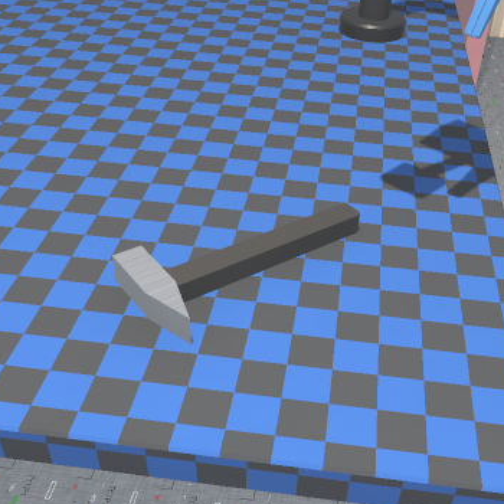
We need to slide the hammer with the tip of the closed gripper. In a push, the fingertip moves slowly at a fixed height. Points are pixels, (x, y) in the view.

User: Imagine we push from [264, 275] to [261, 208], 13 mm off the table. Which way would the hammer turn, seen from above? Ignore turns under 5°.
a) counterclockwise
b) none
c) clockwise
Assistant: a
